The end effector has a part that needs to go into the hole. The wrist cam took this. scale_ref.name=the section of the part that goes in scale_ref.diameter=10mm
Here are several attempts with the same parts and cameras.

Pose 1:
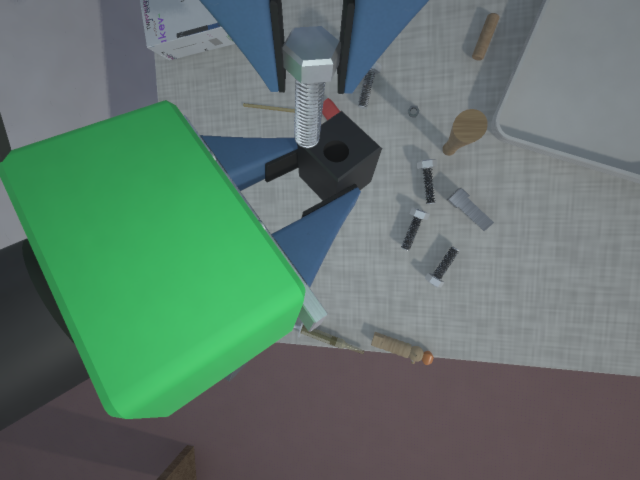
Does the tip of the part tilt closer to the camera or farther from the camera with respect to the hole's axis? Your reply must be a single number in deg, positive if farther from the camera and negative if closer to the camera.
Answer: -3
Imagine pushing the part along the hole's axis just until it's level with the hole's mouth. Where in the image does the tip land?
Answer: (306, 147)

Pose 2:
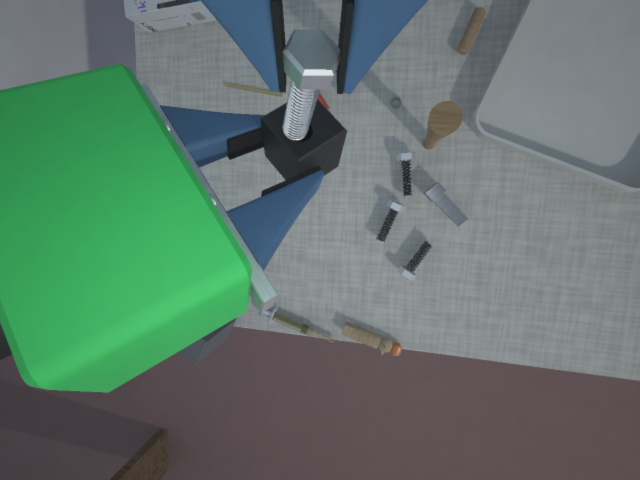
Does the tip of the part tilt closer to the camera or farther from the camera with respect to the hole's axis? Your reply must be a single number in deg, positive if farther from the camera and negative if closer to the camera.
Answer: +4
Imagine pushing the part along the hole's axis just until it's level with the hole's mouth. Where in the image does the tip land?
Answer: (294, 131)

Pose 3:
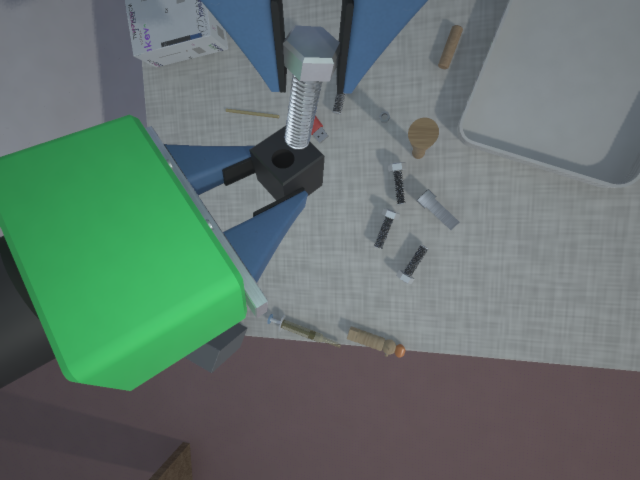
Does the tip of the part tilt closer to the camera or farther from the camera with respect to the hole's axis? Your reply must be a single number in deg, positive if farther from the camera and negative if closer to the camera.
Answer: -5
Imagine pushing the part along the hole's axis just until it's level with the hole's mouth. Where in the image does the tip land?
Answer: (298, 172)

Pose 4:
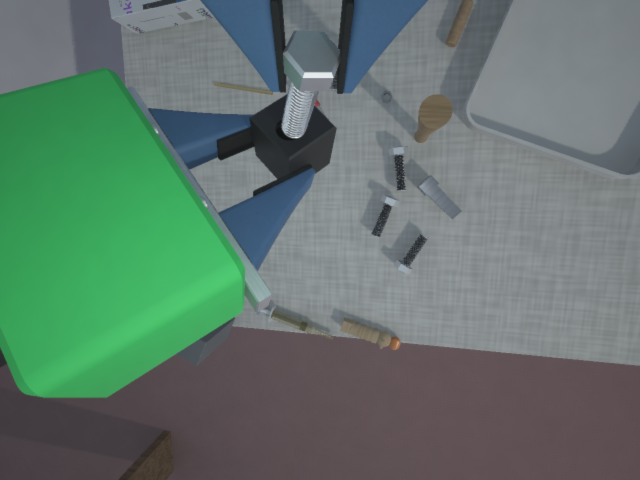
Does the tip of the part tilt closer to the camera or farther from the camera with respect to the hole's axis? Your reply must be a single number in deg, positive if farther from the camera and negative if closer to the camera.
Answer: +6
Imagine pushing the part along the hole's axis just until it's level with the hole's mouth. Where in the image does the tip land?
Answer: (293, 129)

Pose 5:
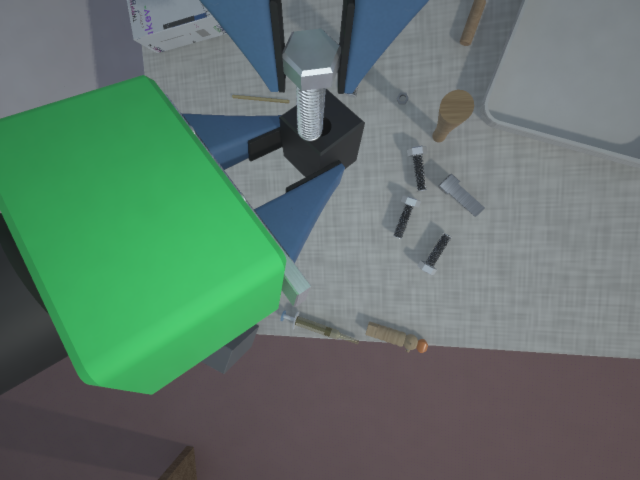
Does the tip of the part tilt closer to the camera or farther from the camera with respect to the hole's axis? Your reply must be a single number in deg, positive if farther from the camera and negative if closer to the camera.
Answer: +6
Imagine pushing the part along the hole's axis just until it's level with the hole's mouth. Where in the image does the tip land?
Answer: (309, 132)

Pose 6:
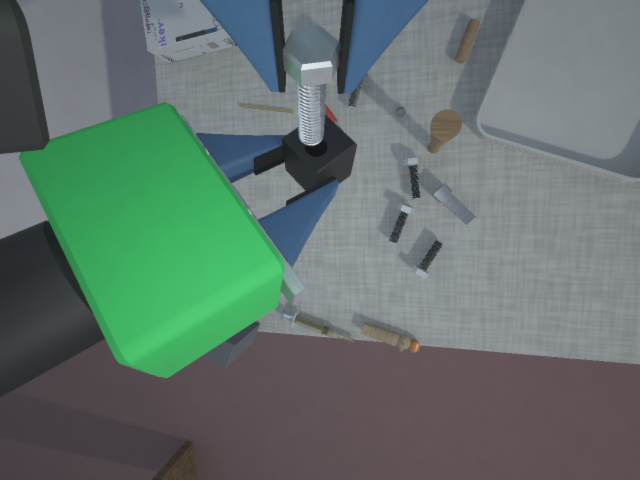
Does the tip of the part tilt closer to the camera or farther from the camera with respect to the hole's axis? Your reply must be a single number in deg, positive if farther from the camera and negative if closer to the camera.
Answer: 0
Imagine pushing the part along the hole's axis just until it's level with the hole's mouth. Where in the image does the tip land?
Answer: (310, 164)

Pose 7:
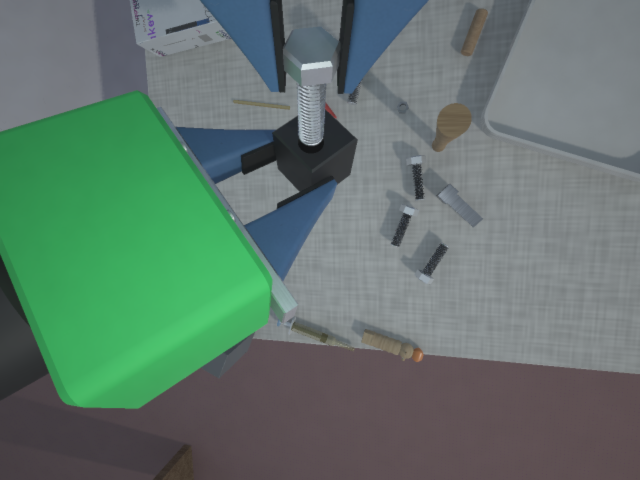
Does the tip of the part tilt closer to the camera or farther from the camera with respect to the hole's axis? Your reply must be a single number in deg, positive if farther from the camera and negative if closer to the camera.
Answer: 0
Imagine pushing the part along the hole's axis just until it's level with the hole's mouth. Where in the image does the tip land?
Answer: (311, 142)

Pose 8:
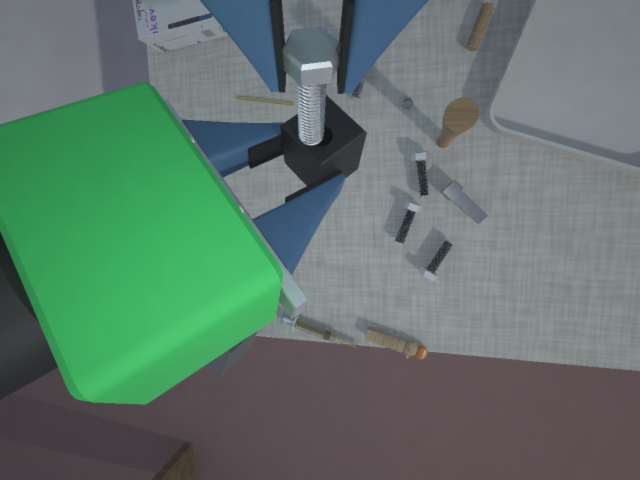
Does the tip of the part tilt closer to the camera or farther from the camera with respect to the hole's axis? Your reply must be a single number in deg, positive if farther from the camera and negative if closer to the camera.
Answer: 0
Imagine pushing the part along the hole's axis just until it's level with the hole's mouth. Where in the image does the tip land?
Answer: (311, 137)
